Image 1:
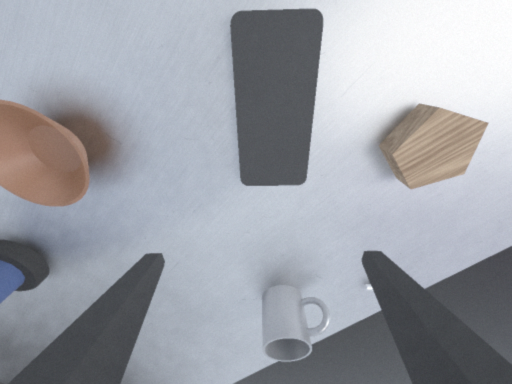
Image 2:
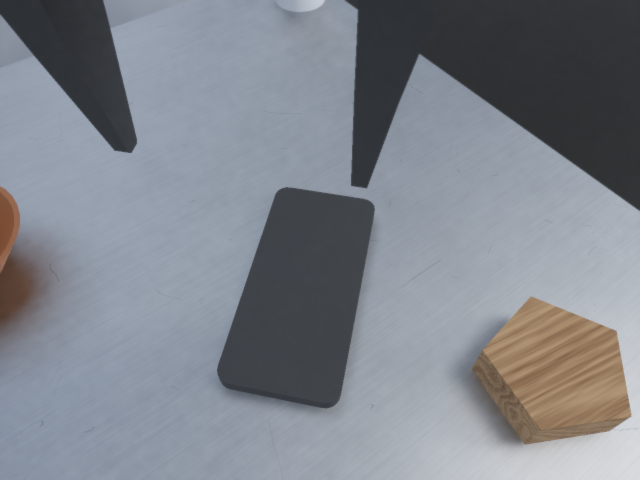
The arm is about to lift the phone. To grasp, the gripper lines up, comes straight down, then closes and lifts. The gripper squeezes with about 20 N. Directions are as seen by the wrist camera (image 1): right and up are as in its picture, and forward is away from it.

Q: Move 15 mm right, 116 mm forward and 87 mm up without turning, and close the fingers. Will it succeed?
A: Yes
